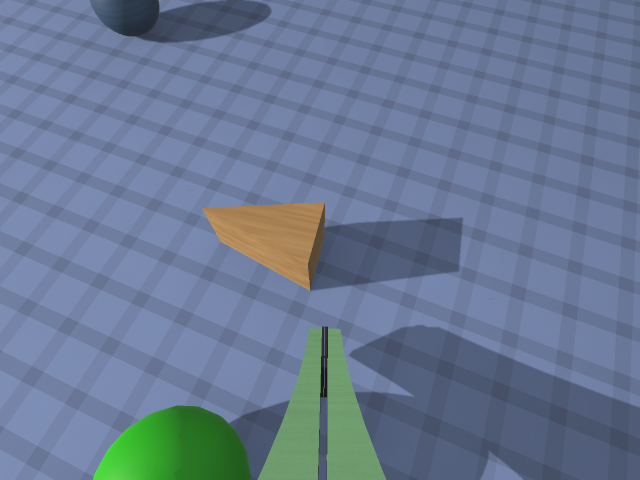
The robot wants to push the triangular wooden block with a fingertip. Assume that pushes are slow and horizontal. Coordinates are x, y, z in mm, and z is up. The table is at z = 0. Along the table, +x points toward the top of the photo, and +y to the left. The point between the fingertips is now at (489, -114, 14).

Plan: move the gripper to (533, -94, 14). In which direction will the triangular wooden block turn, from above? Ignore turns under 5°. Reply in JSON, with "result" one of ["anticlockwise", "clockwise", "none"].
{"result": "anticlockwise"}
